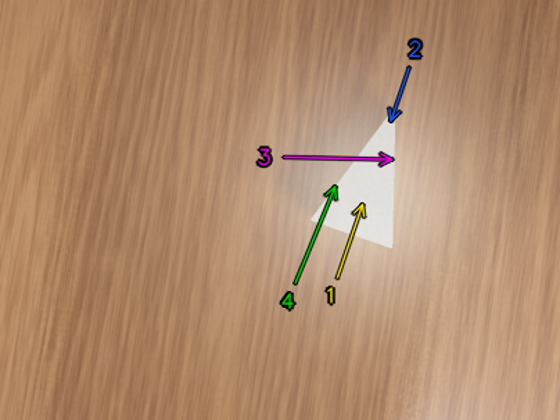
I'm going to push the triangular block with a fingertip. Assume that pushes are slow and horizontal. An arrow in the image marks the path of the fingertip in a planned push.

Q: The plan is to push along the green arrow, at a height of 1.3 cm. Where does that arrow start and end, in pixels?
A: From [295, 283] to [334, 187]

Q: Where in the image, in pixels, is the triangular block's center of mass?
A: [365, 192]

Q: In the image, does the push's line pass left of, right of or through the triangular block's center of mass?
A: Left of it

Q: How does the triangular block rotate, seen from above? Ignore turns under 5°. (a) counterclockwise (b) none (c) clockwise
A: c
